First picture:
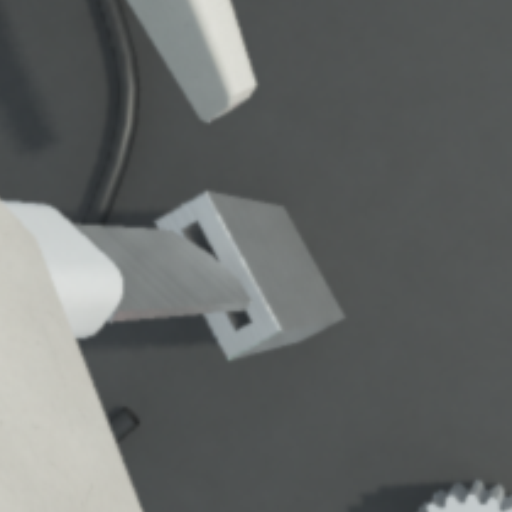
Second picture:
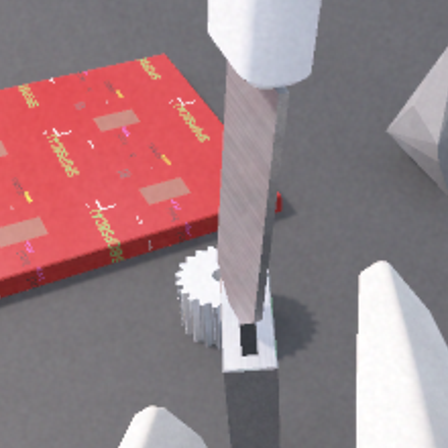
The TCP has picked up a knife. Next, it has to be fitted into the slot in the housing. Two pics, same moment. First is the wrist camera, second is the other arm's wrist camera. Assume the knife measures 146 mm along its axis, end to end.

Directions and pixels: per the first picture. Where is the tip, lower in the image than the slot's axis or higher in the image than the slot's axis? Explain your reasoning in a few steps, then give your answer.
Tip at (223, 269), slot at (216, 275)
Gap along the axis ≈ 2.7 mm
Pushed straight in, it lands at (226, 269)
Its miss has a component of 6.1 px toward the top of the picture
Scale that way ≈ 5.11 px/mm
Offset = 6.1 / 5.11 = 1.2 mm
Final answer: Higher
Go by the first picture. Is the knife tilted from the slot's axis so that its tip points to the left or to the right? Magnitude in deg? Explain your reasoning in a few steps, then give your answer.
Tip at (223, 269)
50 mm back along its center line: (111, 270)
If it were straight, that would be at (147, 269)
The difference has a component of 36.4 px to the left
At about 5.95 px/mm, that's 36.4 / 5.95 = 6.1 mm
Its back end leans asin(6.1 / 50) = 7° that way, so its tip points to the right
Final answer: 7° right
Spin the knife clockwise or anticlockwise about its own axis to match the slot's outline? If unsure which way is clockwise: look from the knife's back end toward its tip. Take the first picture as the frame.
Clockwise
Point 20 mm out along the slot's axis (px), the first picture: (189, 276)
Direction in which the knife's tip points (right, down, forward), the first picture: [0.49, 0.03, 0.87]
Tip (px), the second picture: (236, 312)
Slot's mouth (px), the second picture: (247, 320)
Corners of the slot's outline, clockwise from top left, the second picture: (237, 287), (253, 286), (258, 355), (241, 356)
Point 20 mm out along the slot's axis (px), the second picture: (243, 256)
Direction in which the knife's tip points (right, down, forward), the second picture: [-0.16, 0.64, 0.75]
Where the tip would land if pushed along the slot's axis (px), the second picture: (237, 320)
